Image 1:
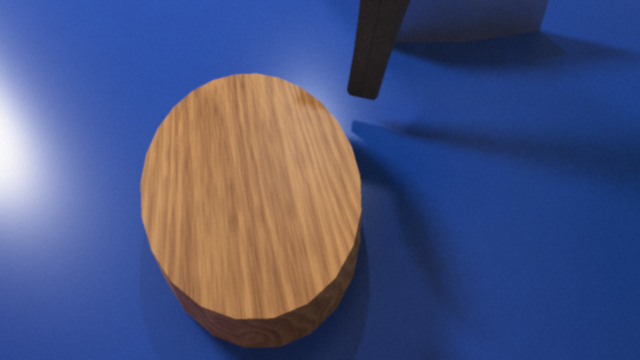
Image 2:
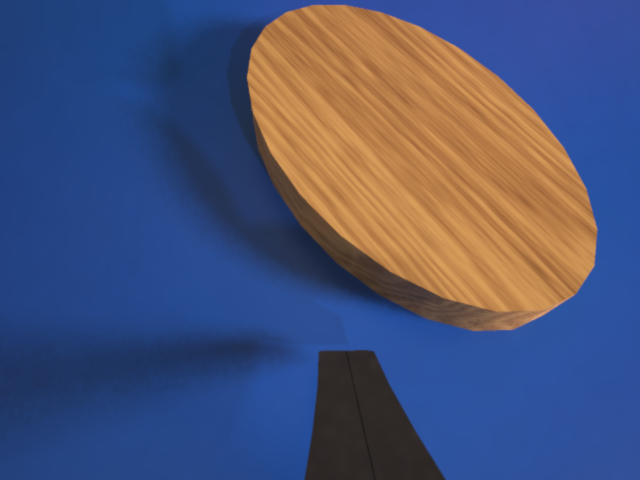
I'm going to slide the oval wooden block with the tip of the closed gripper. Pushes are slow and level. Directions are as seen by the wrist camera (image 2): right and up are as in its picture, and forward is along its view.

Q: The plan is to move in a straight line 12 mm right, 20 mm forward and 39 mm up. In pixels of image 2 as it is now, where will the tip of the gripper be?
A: (385, 203)

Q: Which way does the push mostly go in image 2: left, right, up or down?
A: up

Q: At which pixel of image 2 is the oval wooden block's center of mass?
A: (401, 148)

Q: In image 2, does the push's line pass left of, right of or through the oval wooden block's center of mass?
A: Through it

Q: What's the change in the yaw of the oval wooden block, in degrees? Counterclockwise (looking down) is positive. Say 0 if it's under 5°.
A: 0

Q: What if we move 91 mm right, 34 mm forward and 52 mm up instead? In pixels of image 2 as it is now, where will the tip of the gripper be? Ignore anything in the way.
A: (630, 162)

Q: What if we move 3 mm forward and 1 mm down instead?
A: (344, 360)

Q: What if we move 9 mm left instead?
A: (305, 358)

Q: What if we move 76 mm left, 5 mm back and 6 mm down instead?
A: (11, 392)

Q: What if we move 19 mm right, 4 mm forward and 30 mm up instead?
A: (421, 234)

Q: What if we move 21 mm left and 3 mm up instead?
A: (255, 347)
